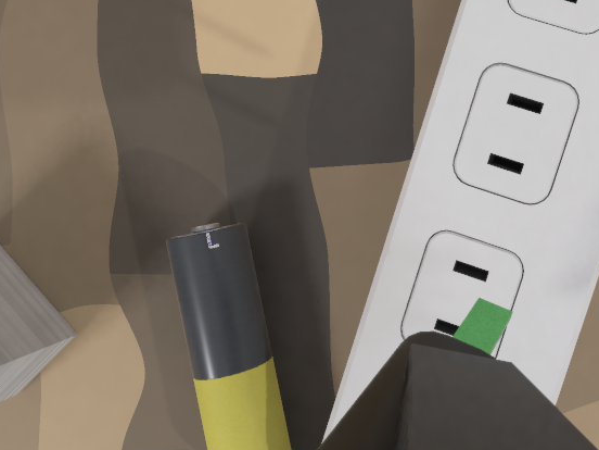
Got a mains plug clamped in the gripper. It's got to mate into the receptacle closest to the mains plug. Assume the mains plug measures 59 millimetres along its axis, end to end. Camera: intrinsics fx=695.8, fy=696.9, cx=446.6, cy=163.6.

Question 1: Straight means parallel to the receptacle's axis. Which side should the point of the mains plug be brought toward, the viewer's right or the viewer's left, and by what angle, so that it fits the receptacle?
The viewer's left, 14°

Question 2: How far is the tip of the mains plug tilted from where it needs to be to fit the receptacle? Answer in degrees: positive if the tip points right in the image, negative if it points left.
+14°

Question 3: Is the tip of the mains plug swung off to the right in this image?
Yes.

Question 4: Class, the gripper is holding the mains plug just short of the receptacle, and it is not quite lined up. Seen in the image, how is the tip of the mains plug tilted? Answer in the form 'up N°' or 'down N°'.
up 16°

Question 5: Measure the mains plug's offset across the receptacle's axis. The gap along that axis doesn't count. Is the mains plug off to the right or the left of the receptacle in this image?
The right

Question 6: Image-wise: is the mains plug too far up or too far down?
Too far down
